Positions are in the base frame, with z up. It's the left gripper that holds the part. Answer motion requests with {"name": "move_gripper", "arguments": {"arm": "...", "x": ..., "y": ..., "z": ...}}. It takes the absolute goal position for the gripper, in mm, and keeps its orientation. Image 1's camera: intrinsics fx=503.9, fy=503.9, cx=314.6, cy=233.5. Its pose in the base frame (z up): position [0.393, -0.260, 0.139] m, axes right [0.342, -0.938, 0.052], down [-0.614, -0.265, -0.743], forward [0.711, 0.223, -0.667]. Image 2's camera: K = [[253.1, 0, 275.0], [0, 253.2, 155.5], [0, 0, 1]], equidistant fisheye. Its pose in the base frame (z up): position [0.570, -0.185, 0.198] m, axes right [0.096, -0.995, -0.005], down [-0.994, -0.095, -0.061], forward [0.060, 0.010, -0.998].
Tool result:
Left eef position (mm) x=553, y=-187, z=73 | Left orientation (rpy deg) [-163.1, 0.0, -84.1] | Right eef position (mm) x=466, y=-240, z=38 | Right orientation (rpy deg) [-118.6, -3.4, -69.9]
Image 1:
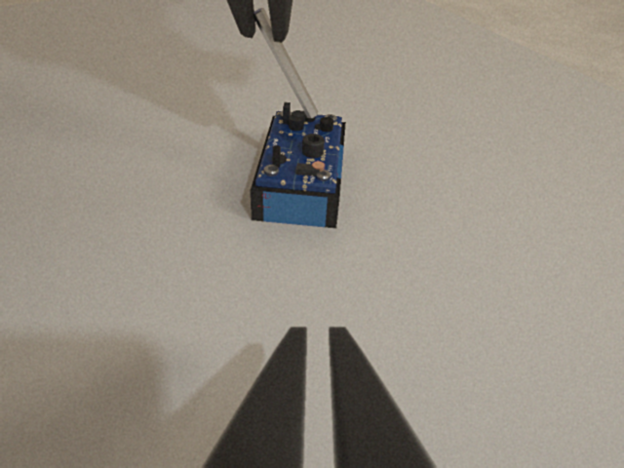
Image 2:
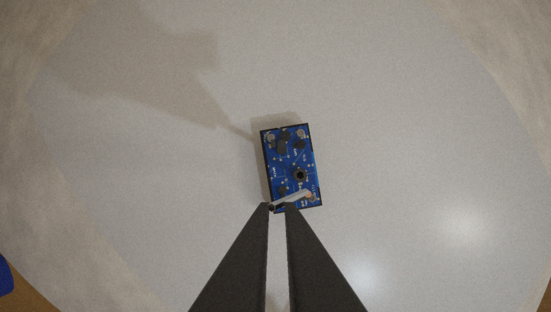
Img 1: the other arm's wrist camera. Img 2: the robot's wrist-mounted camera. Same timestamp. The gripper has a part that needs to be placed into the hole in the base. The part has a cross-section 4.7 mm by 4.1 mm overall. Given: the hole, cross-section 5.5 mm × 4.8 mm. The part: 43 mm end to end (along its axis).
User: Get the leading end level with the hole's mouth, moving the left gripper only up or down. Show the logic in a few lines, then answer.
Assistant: Now at x=553, y=-187, z=73
Move by x=0, y=0, z=-17
x: 553 + 0 = 553
y: -187 + 0 = -187
z: 73 - 17 = 56
Answer: {"name": "move_gripper", "arguments": {"arm": "left", "x": 553, "y": -187, "z": 56}}
